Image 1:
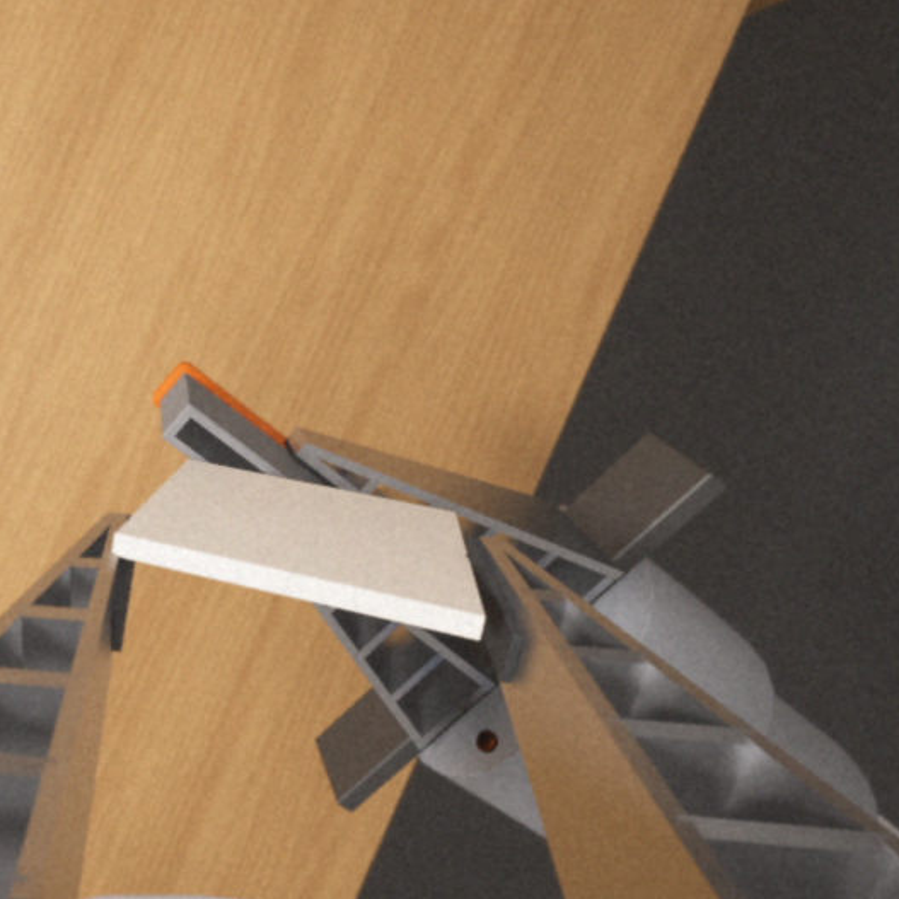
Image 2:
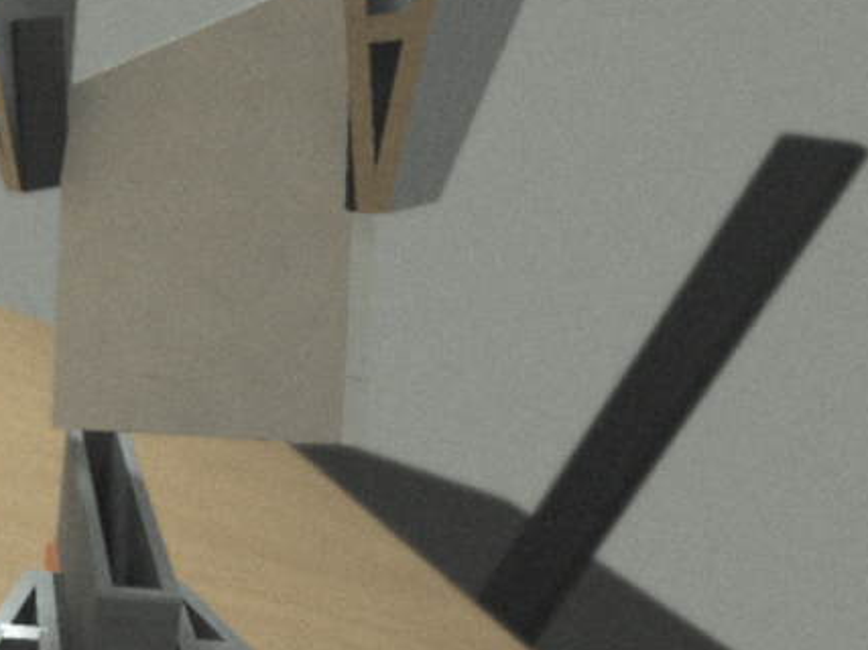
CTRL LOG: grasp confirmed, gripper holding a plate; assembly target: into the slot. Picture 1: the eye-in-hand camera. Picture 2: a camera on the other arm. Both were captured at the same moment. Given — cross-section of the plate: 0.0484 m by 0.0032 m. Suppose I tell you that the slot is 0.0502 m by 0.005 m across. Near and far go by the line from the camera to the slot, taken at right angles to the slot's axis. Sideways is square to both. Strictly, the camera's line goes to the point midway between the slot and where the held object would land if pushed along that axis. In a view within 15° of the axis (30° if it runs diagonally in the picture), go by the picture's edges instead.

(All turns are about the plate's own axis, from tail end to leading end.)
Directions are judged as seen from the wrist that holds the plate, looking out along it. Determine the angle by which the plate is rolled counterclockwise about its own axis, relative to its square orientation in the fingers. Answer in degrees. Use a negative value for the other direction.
-5
